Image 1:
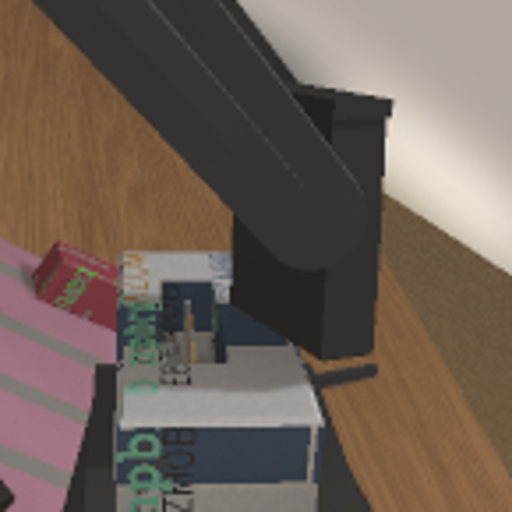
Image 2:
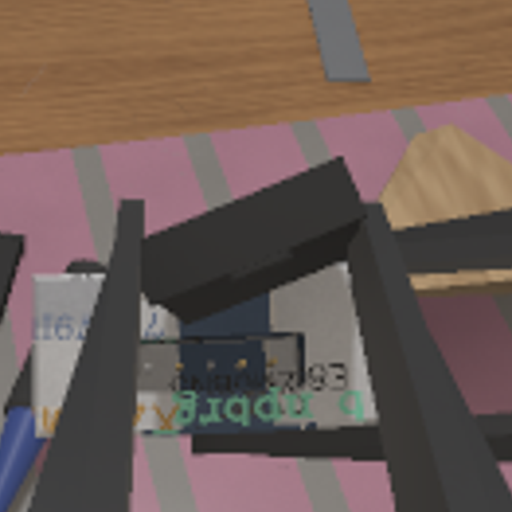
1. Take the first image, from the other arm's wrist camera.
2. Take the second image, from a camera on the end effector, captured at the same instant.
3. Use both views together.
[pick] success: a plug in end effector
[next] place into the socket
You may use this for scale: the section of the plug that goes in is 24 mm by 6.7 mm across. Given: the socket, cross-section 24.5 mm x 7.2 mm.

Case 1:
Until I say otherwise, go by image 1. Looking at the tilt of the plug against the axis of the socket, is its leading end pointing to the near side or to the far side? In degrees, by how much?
near side, 7.9 degrees

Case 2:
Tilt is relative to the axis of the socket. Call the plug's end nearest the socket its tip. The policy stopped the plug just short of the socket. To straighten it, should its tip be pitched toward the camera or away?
Its tip should be pitched away from the camera.

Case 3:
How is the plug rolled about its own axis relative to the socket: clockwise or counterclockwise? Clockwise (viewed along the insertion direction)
counterclockwise
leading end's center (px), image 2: (262, 267)
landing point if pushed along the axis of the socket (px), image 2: (261, 269)
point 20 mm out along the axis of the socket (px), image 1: (195, 165)

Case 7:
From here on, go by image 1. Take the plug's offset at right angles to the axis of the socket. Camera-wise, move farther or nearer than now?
Farther

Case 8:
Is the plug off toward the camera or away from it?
toward
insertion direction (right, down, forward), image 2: [0.03, 0.35, 0.94]

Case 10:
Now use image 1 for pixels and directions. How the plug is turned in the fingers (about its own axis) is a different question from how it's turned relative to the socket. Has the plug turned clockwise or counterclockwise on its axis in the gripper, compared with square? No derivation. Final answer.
counterclockwise
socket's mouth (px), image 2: (211, 363)
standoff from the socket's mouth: 1.8 mm
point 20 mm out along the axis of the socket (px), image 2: (217, 352)
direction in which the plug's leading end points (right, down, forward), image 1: [-0.01, 0.99, 0.17]
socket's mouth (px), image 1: (191, 318)
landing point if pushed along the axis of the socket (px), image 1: (295, 342)
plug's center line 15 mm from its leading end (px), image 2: (254, 250)
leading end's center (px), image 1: (296, 328)

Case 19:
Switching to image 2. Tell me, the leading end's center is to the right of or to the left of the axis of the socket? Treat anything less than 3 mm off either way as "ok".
right

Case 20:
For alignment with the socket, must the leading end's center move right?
no
